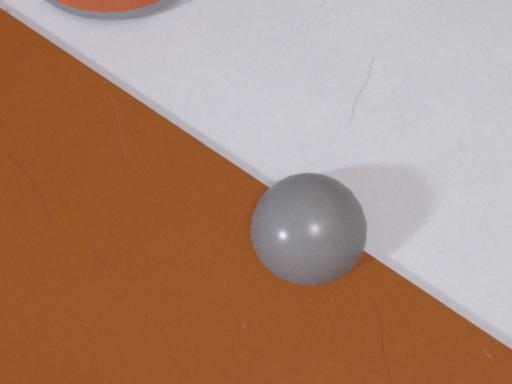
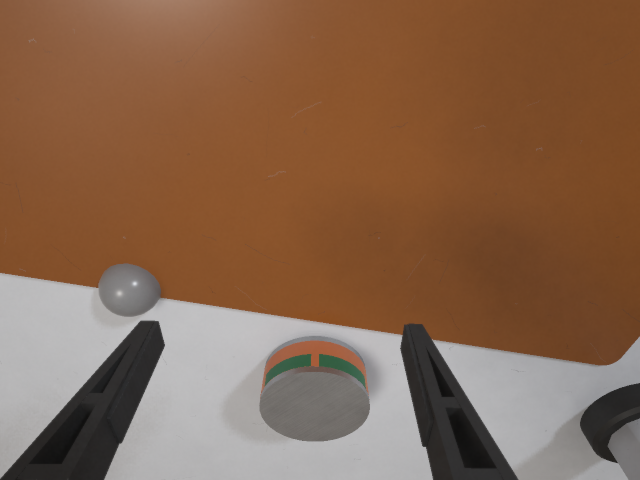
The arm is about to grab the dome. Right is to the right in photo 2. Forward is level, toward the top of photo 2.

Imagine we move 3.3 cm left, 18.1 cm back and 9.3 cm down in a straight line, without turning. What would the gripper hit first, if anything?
Nothing
